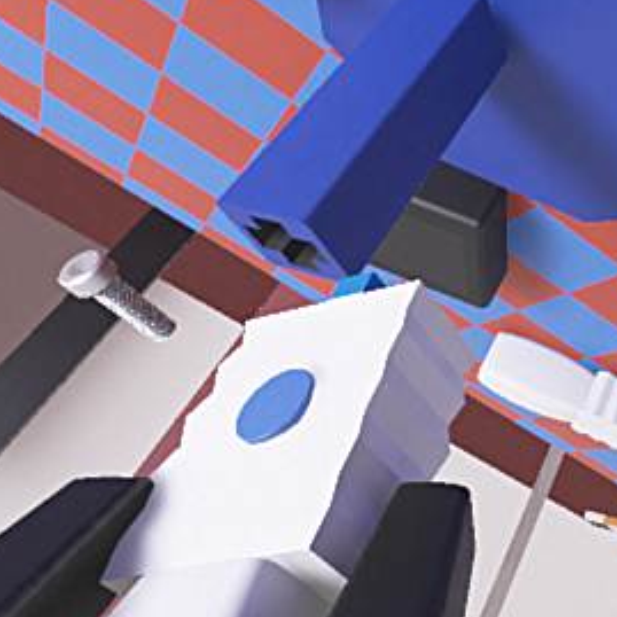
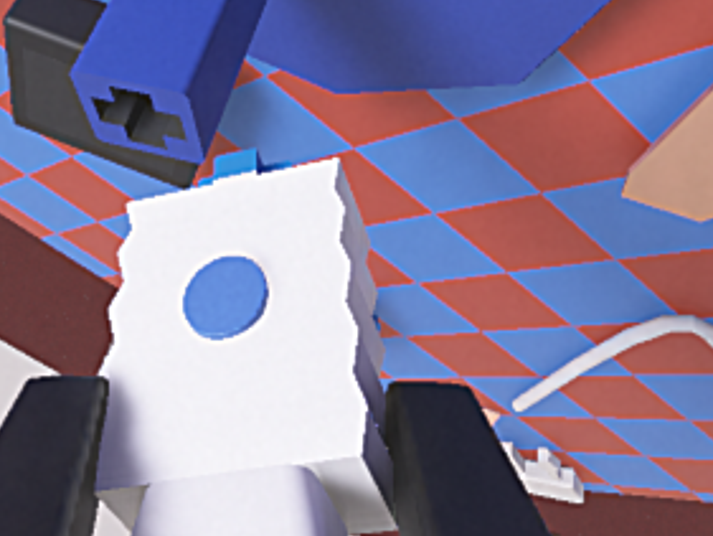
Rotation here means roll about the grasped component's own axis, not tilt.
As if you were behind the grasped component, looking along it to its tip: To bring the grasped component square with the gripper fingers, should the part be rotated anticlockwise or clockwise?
Clockwise

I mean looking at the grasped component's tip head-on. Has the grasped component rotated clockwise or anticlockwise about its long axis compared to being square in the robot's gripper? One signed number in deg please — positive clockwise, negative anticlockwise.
18
